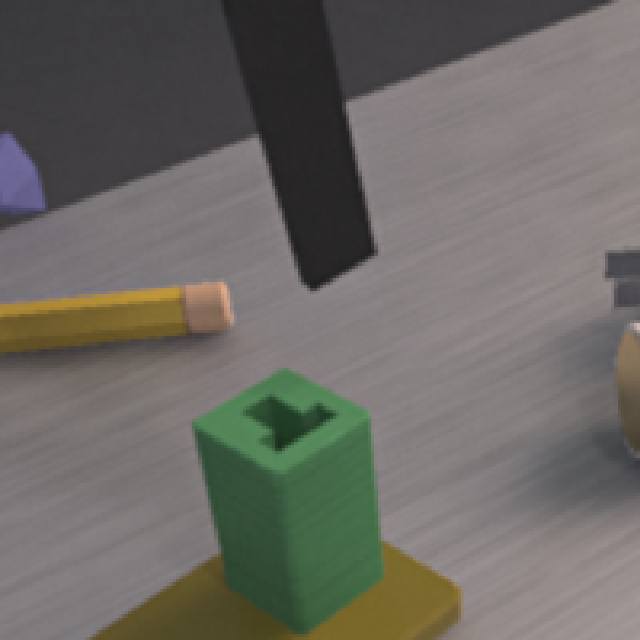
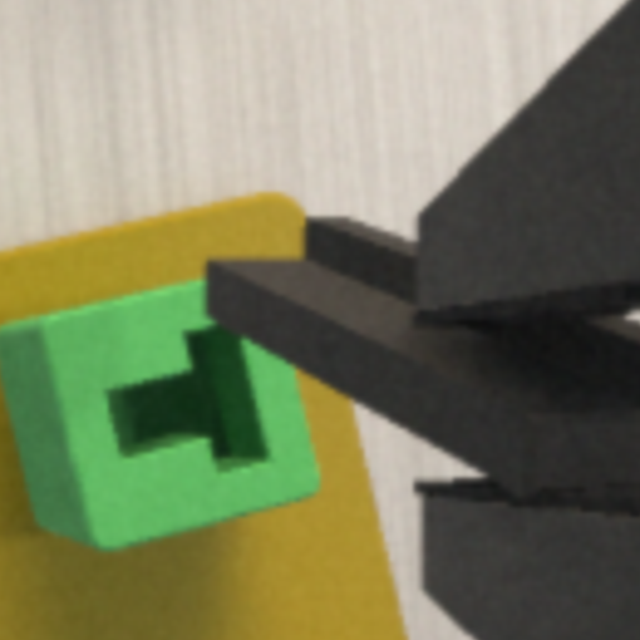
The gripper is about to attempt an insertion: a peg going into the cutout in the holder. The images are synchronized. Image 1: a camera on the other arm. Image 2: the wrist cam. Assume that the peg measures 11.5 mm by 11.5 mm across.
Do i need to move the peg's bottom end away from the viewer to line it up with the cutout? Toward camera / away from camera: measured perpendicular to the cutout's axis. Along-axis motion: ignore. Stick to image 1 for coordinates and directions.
no

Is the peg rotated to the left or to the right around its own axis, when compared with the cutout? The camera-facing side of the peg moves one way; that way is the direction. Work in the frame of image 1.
left

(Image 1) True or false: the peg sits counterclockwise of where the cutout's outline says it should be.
False.

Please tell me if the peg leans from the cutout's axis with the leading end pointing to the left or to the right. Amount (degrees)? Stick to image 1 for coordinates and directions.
right, 8 deg

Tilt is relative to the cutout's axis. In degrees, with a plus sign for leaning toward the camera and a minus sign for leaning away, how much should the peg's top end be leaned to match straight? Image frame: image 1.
-8°

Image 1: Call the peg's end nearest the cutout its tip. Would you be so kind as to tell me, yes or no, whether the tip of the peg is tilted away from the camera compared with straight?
Yes

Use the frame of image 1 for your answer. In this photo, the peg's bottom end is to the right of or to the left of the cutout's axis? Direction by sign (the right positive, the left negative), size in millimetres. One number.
10.1

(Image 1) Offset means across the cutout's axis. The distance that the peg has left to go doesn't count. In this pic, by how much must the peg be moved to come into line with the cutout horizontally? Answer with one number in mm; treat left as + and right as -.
+10.1 mm
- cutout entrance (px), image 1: (280, 417)
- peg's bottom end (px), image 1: (325, 258)
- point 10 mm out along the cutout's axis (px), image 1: (272, 362)
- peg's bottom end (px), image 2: (272, 285)
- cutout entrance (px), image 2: (184, 408)
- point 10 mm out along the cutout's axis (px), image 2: (207, 409)
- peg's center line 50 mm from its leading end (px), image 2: (507, 398)
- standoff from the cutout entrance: 24.4 mm
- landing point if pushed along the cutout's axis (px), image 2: (208, 296)
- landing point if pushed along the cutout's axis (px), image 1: (341, 401)
